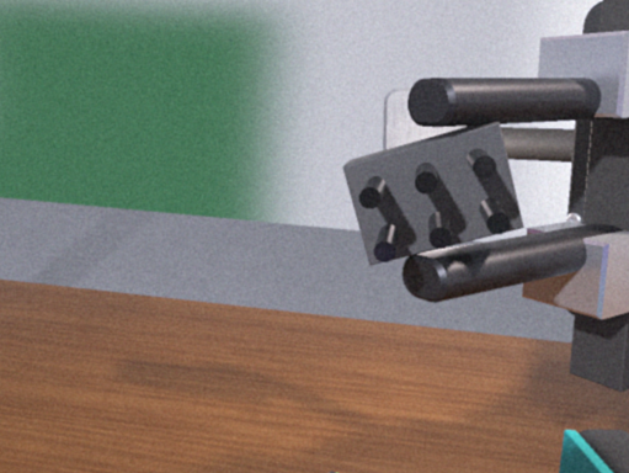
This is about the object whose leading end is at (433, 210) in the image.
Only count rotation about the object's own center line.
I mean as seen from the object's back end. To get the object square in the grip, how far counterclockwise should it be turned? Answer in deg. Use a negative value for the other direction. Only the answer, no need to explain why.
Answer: 16
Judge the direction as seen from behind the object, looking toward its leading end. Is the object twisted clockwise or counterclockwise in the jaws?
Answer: Clockwise
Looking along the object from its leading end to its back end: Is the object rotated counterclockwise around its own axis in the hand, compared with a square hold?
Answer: Yes
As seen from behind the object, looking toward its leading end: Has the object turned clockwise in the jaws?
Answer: Yes
